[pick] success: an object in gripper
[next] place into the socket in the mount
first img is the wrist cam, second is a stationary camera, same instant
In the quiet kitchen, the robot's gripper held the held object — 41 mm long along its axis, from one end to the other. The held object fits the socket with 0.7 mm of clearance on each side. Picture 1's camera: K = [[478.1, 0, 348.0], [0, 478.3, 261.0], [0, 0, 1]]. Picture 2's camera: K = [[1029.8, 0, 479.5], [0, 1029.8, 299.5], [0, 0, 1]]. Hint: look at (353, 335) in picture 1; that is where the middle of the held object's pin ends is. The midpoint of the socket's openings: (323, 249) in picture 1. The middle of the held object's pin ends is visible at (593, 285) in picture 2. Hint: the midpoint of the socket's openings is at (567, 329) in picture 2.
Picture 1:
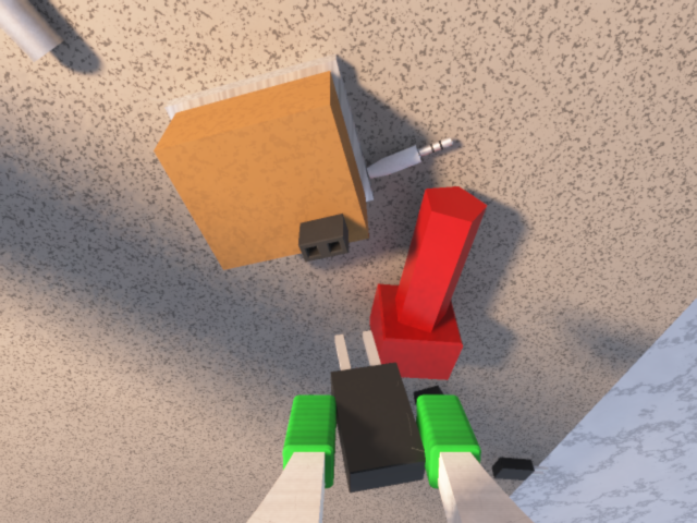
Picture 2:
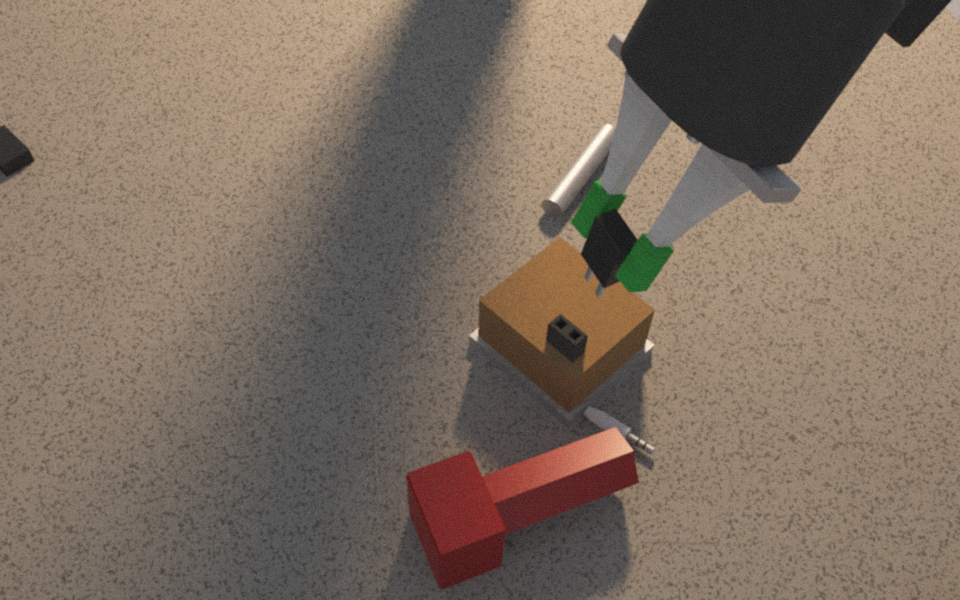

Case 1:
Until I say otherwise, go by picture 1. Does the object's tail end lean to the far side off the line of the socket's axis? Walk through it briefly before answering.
If it were straight, the object would be seen about 50° from end-on
It's seen about 49° from end-on
Its tail end leans 50 - 49 = 1° to the near side, so its tip points to the far side
Final answer: No
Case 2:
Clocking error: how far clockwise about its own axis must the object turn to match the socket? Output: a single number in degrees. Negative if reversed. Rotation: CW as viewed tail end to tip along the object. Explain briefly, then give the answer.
Across its tip, its midline runs from (334, 338) to (371, 333)
Matched to the socket, that would run from (335, 341) to (370, 330)
So it's rolled about 15° clockwise
Final answer: -15
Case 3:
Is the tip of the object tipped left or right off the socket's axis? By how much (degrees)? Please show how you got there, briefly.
Tip at (353, 335)
30 mm back along its center line: (376, 431)
If it were straight, that would be at (356, 435)
The difference has a component of 19.7 px right
At about 4.27 px/mm, that's 19.7 / 4.27 = 4.6 mm
Its tail end leans asin(4.6 / 30) = 9° that way, so its tip points left
Final answer: Left, 9 degrees
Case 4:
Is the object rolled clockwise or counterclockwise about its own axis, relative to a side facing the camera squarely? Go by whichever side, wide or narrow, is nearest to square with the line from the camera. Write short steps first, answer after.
Across its tip, its midline runs from (334, 338) to (371, 333)
Square to the camera, that would run from (335, 340) to (370, 331)
So it's rolled about 10° clockwise
Final answer: Clockwise
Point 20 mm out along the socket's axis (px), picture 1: (322, 290)
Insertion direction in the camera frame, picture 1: [-0.02, -0.66, 0.75]
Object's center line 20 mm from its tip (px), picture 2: (604, 259)
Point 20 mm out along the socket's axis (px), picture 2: (572, 302)
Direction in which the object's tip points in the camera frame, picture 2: [-0.12, 0.48, 0.87]
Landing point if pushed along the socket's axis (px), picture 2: (583, 342)
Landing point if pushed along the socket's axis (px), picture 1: (349, 245)
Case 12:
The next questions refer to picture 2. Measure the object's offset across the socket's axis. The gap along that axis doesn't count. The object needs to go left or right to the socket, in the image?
Left
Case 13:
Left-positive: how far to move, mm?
7.3 mm
